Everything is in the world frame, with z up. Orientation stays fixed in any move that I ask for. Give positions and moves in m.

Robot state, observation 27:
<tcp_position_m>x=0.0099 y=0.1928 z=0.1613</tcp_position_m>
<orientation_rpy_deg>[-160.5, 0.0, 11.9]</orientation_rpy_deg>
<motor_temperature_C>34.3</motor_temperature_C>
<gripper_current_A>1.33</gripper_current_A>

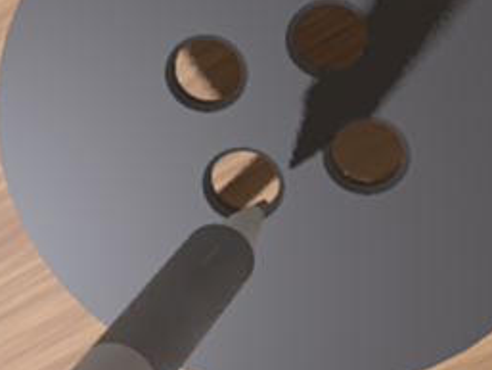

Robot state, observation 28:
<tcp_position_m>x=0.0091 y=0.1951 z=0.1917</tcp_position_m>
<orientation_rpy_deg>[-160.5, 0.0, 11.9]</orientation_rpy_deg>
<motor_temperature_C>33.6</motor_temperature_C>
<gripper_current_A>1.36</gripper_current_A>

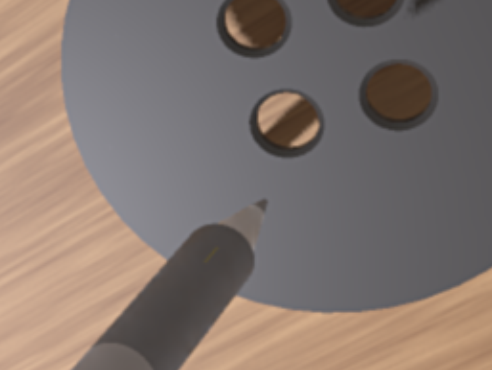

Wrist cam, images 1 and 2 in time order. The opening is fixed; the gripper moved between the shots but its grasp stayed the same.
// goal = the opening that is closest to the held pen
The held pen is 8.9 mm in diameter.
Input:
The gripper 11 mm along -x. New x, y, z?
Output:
x=-0.0019 y=0.1951 z=0.1917
